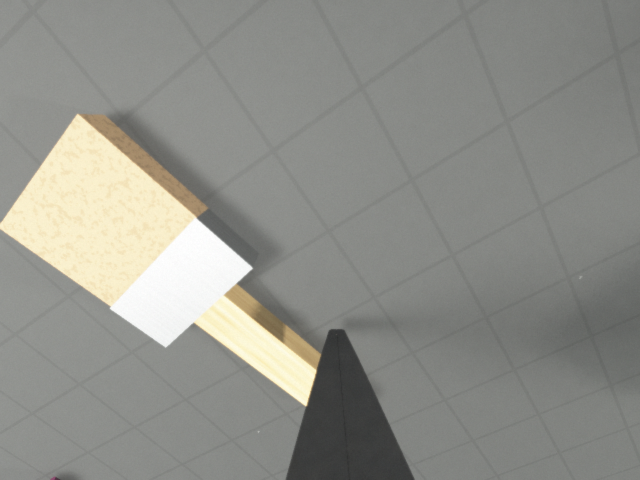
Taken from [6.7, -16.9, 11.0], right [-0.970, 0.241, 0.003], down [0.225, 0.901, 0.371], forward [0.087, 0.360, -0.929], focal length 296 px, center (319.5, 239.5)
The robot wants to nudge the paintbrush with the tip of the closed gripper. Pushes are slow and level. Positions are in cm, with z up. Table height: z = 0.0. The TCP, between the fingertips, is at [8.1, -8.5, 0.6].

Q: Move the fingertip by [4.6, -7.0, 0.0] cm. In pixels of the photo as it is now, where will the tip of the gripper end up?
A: [167, 204]

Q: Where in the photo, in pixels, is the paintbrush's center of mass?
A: [197, 288]

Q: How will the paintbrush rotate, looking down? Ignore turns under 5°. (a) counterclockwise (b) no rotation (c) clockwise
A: a

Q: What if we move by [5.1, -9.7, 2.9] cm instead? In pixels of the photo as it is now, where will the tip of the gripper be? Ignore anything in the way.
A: [42, 136]

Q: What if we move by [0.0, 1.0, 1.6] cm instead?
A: [344, 382]

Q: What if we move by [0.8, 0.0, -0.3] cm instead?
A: [319, 333]
